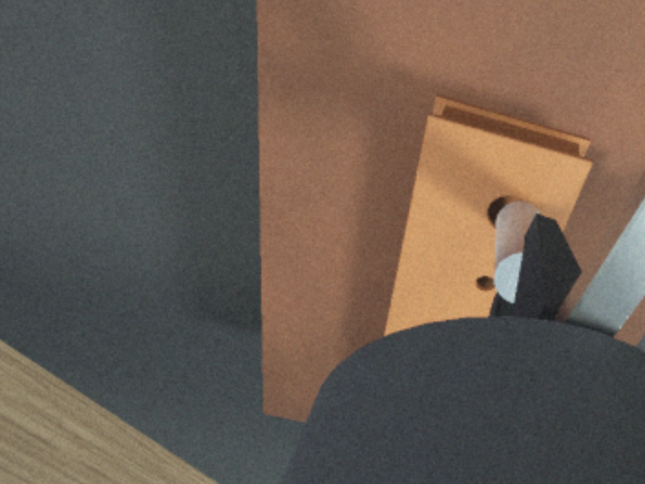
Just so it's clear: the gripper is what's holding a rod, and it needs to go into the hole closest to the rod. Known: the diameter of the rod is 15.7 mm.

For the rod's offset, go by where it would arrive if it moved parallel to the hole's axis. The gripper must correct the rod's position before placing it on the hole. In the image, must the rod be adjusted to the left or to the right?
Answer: To the left

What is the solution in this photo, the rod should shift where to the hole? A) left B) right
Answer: A

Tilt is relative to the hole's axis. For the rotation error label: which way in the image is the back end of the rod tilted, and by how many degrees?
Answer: Right, 3°

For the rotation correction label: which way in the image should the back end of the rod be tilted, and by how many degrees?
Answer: Left, 3°

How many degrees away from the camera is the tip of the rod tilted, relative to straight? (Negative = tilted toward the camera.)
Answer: 15°

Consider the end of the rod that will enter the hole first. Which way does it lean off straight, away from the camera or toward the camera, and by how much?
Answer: Away from the camera, 15°

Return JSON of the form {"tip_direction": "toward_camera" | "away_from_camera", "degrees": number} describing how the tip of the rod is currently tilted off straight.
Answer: {"tip_direction": "away_from_camera", "degrees": 15}
